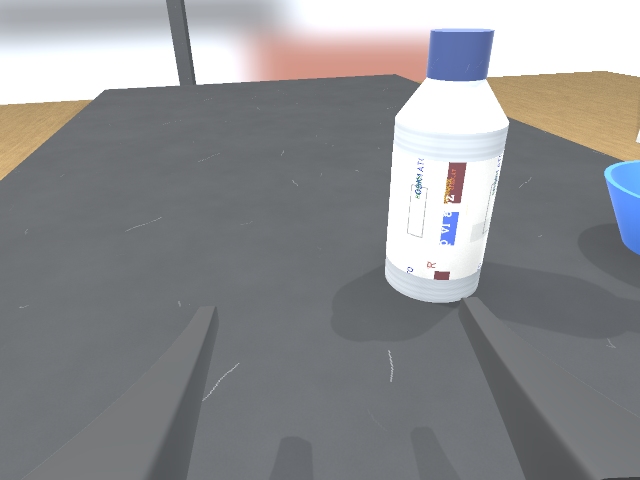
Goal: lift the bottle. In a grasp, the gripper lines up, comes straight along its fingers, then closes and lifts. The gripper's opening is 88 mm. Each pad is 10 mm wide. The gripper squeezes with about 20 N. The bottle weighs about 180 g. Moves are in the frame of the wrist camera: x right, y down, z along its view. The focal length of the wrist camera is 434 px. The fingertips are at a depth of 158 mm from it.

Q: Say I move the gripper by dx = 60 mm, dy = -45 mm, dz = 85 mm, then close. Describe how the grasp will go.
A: It's held firmly, and lifts cleanly.
